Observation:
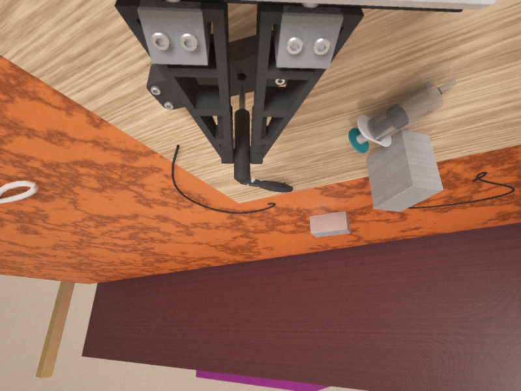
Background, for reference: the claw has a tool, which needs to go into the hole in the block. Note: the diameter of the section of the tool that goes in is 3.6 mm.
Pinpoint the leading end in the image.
(242, 85)

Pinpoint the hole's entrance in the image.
(241, 77)

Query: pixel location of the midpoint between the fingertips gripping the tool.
(242, 159)

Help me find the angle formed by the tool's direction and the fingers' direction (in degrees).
98

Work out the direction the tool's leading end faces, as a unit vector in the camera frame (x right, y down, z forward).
[-0.02, -0.92, 0.39]

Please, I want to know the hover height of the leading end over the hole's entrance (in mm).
0.7

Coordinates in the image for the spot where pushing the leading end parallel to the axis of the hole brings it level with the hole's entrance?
(242, 84)

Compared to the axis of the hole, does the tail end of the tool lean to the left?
No

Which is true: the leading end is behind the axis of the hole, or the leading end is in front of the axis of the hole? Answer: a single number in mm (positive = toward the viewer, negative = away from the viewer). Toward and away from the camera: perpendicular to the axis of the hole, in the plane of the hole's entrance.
-5.5

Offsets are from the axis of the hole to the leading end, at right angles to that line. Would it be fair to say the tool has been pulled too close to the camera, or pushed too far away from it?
pushed
